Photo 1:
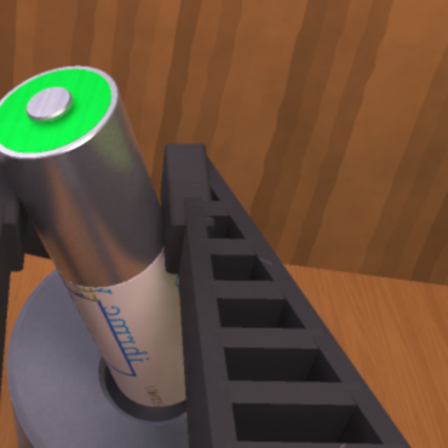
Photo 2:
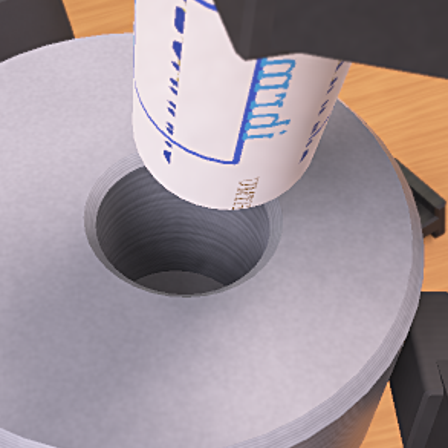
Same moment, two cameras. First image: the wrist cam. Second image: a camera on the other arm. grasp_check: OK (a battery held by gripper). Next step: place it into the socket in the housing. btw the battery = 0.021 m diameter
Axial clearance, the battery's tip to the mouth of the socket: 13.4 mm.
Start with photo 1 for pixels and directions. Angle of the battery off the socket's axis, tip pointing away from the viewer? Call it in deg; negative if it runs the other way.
-1
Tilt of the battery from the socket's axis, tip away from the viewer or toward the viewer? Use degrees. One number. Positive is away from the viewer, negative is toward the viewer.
-1
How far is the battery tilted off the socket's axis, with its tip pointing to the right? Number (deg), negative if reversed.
17
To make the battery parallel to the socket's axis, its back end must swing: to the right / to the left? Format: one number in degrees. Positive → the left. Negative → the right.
-17
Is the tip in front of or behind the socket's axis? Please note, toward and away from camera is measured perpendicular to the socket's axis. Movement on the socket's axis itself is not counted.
In front
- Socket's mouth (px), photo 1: (152, 372)
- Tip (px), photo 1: (162, 361)
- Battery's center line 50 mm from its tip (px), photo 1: (90, 198)
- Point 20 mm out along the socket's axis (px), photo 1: (158, 323)
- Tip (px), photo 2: (225, 125)
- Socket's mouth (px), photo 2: (183, 216)
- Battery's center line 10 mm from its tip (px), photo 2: (234, 78)
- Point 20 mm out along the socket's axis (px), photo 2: (189, 93)
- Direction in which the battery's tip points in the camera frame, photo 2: [-0.02, 0.28, 0.96]
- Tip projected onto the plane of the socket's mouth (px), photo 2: (217, 203)
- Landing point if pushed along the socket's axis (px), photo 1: (158, 392)
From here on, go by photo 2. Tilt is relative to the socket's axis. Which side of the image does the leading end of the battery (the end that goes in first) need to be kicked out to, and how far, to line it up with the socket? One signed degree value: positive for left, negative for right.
-3°
